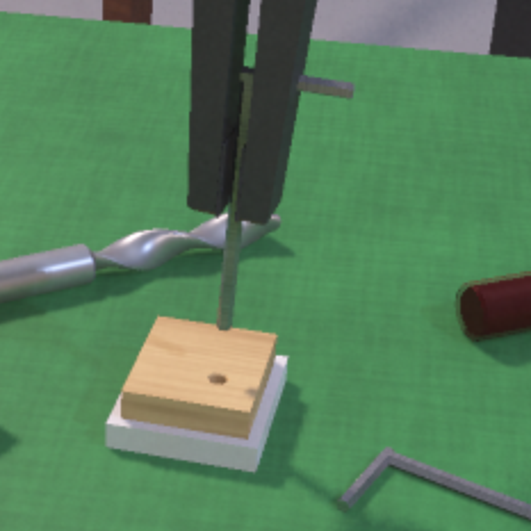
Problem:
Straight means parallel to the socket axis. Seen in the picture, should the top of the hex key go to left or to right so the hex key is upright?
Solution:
left
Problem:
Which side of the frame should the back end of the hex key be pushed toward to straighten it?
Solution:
Left
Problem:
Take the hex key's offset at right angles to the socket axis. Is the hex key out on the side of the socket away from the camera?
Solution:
Yes
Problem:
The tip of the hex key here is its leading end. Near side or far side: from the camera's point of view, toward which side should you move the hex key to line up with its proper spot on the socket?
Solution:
Near side
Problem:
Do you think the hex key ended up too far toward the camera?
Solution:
No
